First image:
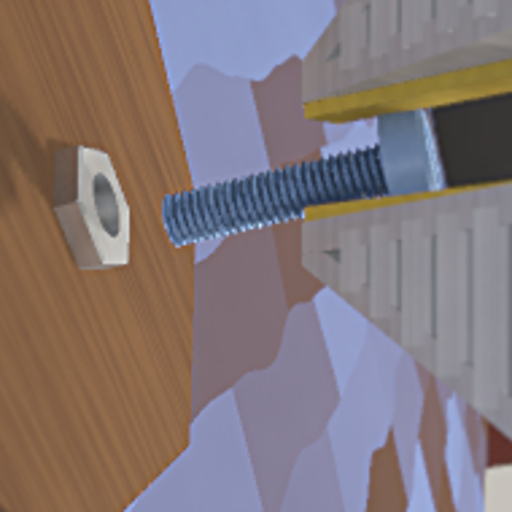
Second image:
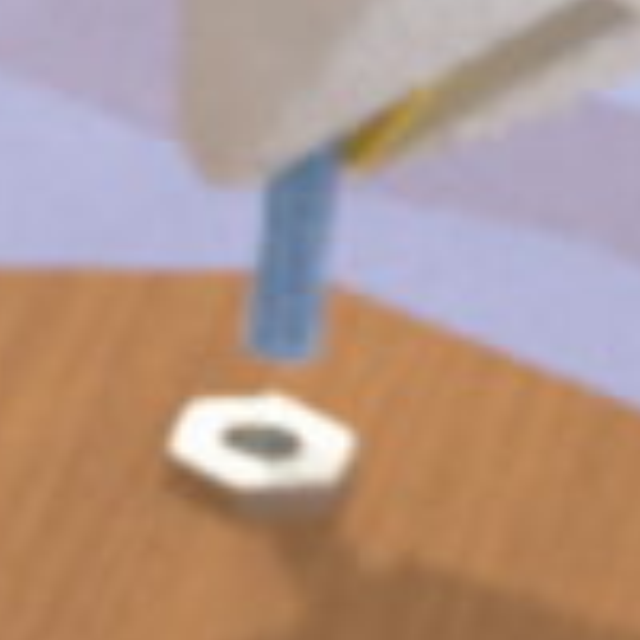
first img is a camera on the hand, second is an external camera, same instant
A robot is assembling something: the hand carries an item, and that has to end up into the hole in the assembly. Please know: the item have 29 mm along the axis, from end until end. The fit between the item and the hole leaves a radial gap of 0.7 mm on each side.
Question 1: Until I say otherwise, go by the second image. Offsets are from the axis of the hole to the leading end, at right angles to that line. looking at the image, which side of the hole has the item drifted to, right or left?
right
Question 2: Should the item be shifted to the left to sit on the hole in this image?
Yes
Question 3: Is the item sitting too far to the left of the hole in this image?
No
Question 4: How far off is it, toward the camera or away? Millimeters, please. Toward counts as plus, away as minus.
-3 mm
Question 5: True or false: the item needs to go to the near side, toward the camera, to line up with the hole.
True
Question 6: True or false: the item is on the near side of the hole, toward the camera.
False
